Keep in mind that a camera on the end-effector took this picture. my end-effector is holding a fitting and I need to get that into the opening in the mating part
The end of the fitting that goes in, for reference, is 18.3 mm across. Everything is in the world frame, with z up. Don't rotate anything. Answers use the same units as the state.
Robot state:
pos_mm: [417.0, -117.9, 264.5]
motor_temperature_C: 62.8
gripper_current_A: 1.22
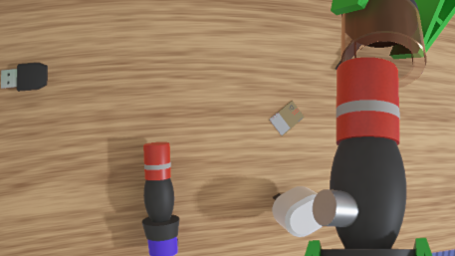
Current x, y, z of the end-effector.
[417.0, -117.9, 264.5]
